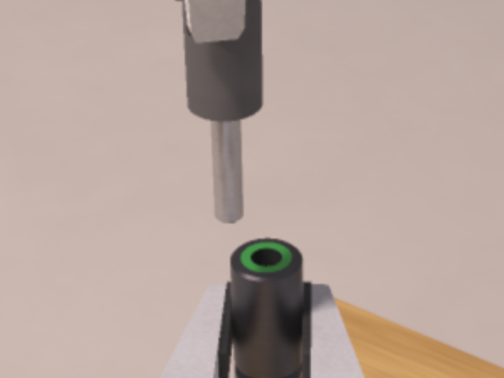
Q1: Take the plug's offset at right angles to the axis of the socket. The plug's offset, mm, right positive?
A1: -5.1 mm
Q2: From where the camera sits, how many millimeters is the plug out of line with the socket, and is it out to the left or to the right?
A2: 5.1 mm, to the left
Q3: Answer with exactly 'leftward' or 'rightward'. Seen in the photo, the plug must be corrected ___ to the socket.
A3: rightward
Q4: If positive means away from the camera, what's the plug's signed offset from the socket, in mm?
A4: -6.9 mm
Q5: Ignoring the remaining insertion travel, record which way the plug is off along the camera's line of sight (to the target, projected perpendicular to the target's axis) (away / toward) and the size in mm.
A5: Toward, 6.9 mm
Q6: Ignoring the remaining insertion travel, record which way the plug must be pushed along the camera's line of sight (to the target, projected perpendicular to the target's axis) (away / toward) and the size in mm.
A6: Away, 6.9 mm
